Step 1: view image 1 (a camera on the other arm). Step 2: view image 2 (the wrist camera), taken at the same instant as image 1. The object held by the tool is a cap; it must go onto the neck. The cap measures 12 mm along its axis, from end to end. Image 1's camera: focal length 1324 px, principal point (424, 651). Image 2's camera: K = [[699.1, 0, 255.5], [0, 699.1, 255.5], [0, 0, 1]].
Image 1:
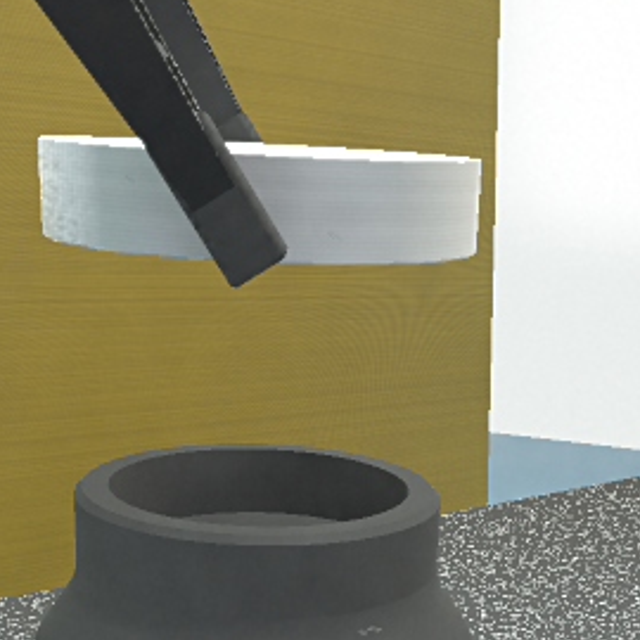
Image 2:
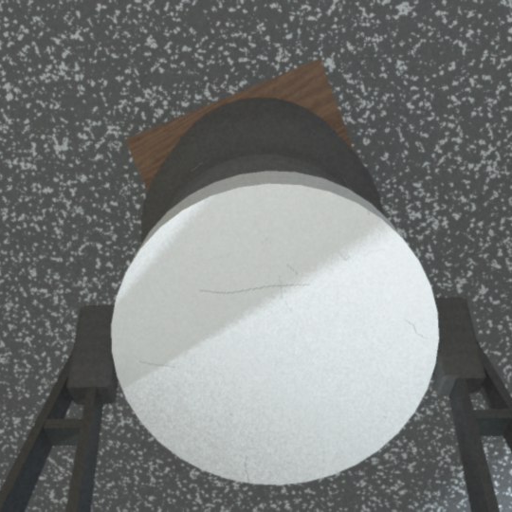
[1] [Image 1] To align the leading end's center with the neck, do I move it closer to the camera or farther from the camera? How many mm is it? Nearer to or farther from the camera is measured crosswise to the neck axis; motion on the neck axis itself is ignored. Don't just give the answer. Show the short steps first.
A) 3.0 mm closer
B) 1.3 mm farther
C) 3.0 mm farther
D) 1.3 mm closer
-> Image 1: leading end at (263, 241), neck at (260, 483)
Image 2: leading end at (273, 319), neck at (264, 265)
Let g be the gap along the axis, d the offset away from image 1's camera, and s the offset to the right in image 1
s ≈ 0.1 mm
In image 1 it looks 33.2 mm out along the axis: 0.97 g + 0.26 d = 33.2
In image 2 it looks 1.3 mm across the axis (right is positive): -1.0 d - 0.02 s = 1.3
Solving: g = 34.6 mm, d = -1.3 mm
Answer: B

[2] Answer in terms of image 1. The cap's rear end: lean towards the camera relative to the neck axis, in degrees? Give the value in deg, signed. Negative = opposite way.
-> 0

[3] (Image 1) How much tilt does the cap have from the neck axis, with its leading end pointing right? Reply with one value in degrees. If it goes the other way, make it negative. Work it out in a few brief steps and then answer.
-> Leading end at (263, 241)
10 mm back along its center line: (264, 164)
If it were straight, that would be at (264, 164)
The difference has a component of 0.3 px left
At about 7.46 px/mm, that's 0.3 / 7.46 = 0.0 mm
Its rear end leans asin(0.0 / 10) = 0° that way
Answer: 0
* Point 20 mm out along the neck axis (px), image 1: (261, 347)
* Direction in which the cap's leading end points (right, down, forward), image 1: [-0.05, 0.93, 0.37]
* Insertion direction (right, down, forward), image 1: [-0.06, 0.93, 0.37]
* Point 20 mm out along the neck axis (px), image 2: (265, 294)
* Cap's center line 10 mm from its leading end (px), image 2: (274, 340)
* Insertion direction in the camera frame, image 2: [0.00, -0.29, 0.96]
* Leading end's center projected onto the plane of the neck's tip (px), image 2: (269, 264)
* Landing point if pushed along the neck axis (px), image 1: (261, 486)

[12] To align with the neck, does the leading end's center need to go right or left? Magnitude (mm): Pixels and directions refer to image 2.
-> Left, 1.3 mm

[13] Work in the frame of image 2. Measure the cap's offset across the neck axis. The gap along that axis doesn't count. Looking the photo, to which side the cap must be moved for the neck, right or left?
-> Left
